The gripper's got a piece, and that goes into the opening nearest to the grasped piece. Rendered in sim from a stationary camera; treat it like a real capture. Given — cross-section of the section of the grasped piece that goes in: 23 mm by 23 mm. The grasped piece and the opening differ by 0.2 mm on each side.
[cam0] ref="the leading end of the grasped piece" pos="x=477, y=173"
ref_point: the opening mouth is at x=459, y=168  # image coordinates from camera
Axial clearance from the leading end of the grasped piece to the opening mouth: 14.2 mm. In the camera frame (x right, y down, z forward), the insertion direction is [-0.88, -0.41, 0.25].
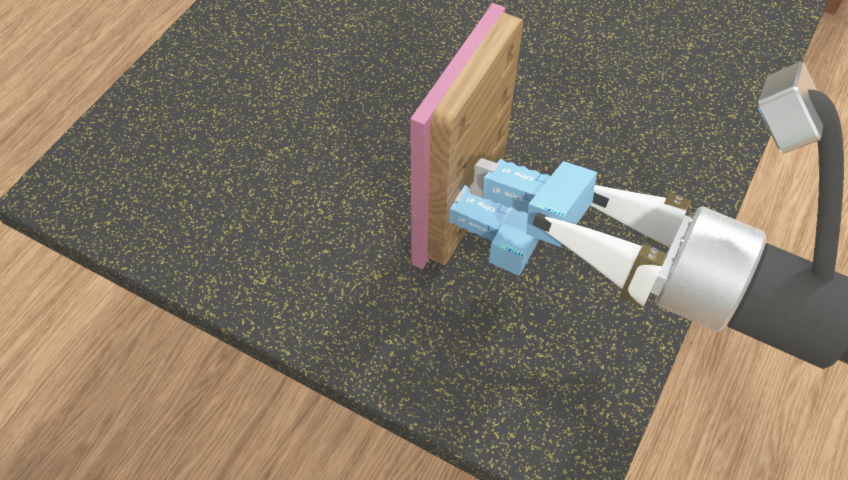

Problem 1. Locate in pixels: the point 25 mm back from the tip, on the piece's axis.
x=506, y=183

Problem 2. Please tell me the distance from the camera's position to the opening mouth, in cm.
65.6 cm

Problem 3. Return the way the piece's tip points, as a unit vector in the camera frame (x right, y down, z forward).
[-0.85, -0.34, 0.40]

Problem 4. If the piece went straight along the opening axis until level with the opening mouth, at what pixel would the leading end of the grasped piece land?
x=460, y=166

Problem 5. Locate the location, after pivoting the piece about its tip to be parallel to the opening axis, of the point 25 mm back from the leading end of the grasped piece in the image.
x=507, y=186

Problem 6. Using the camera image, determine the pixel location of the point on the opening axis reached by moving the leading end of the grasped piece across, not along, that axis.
x=476, y=175

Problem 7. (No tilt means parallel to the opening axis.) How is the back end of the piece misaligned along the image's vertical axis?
Tilted up

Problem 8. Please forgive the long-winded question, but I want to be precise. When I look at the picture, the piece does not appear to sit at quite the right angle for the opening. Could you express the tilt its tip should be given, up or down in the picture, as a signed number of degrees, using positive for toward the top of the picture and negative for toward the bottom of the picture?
+3.7°

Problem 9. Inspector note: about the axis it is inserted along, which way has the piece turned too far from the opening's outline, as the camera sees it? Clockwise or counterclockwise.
clockwise

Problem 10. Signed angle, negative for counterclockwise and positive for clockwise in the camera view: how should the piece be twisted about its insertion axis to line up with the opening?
-13.3°

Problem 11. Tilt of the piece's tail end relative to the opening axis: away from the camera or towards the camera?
Towards

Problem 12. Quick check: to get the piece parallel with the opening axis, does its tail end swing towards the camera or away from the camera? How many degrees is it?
9.0 deg away

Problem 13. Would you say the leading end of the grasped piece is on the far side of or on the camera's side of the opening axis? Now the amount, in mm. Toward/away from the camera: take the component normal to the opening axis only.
Can't tell exactly from this view: somewhere between 3.0 mm to the camera's side and 10.0 mm to the far side. A closer look or another angle would help.
